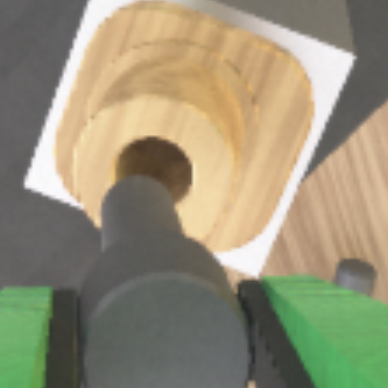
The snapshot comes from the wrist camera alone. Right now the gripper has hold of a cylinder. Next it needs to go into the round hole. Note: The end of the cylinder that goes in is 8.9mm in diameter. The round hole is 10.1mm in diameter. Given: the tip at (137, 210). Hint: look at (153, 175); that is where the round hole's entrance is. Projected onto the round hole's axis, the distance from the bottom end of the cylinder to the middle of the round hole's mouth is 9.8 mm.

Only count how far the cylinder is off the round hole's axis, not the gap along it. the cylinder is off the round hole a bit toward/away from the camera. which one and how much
away, 1 mm

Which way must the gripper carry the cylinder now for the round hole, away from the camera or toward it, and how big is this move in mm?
Toward the camera, 1 mm.

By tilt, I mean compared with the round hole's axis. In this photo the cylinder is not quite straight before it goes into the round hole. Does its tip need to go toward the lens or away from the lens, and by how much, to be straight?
Toward the lens, 12.5°

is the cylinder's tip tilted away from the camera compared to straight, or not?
yes

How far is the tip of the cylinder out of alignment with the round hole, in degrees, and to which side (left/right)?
7.0 degrees, left

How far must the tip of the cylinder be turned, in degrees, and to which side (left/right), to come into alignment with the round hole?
7.0 degrees, right
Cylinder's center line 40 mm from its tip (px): (158, 319)
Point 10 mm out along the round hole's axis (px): (142, 204)
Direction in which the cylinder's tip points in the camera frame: [-0.06, -0.13, 0.99]
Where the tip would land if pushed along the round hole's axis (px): (147, 181)
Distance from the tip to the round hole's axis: 1 mm
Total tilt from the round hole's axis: 14.3°
